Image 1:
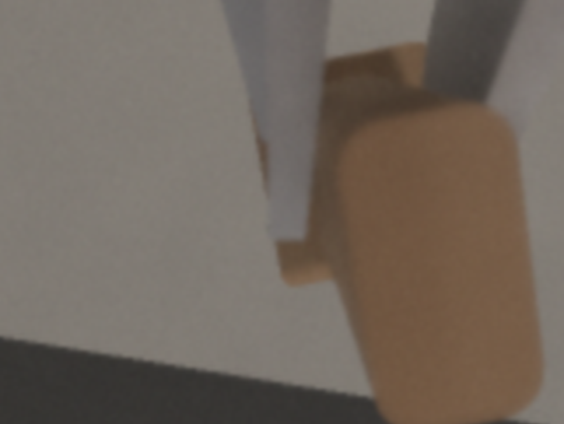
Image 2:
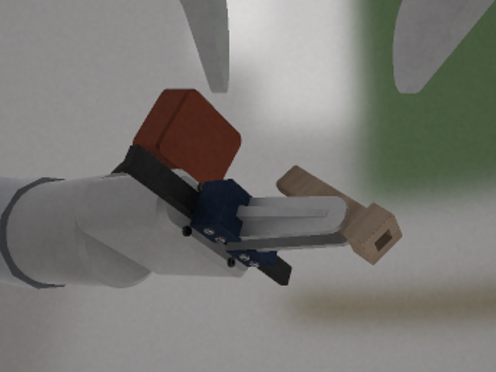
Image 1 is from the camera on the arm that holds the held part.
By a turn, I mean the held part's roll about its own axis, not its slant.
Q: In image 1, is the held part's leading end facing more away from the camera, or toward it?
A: away

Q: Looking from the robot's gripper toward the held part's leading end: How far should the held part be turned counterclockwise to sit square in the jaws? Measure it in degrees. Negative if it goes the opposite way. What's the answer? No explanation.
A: -11
